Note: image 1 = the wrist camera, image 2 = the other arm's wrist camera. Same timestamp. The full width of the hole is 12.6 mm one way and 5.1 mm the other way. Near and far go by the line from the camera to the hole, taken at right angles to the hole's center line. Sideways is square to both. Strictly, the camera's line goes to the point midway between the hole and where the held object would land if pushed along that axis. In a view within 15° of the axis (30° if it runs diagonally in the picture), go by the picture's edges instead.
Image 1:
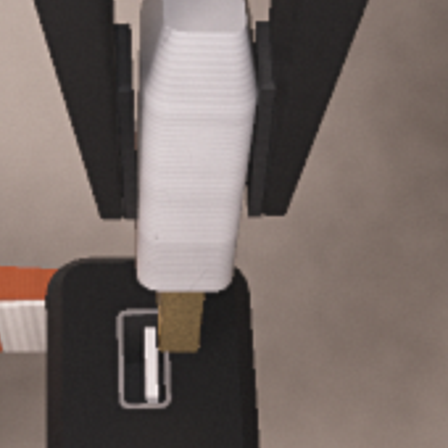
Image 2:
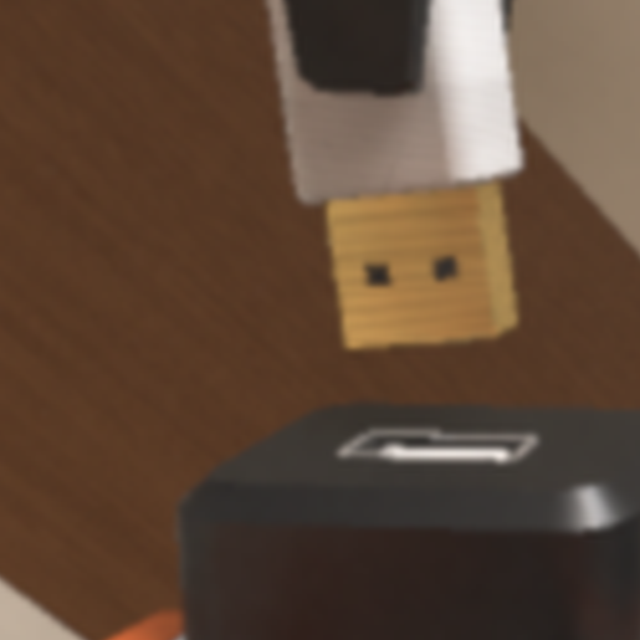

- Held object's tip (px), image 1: (176, 311)
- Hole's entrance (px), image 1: (143, 358)
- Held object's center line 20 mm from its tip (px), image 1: (186, 188)
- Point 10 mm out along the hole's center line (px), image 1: (142, 314)
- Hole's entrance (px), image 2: (440, 446)
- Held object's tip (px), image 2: (433, 338)
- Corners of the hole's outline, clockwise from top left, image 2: (344, 453), (372, 435), (532, 439), (509, 458)
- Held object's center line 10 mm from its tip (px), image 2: (416, 213)
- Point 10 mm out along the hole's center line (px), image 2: (435, 319)
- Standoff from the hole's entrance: 7.5 mm
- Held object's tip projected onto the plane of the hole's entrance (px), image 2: (436, 431)
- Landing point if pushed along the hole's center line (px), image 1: (175, 344)
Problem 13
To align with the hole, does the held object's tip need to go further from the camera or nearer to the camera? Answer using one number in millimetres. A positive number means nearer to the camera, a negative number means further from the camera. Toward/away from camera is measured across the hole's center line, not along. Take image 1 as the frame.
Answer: 2.0
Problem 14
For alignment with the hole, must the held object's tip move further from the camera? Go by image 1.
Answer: No
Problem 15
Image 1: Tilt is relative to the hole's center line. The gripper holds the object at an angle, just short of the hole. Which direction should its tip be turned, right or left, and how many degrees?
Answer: Right, 2.3 degrees
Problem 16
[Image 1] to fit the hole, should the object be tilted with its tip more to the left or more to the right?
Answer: right
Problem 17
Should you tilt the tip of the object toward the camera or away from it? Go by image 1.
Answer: away
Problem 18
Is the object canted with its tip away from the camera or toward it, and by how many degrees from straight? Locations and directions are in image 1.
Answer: Tip toward the camera, 7.0°
